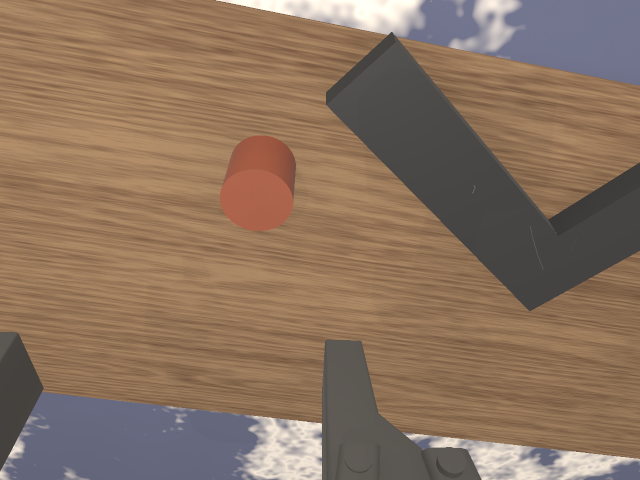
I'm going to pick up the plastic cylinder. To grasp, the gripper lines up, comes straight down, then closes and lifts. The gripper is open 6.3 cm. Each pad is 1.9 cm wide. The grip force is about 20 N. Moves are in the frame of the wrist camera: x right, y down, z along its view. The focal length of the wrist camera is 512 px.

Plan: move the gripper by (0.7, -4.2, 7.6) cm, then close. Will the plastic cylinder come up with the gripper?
Yes

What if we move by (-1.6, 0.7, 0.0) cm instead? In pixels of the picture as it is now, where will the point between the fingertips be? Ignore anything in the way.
(105, 398)

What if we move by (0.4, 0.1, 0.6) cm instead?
(200, 362)
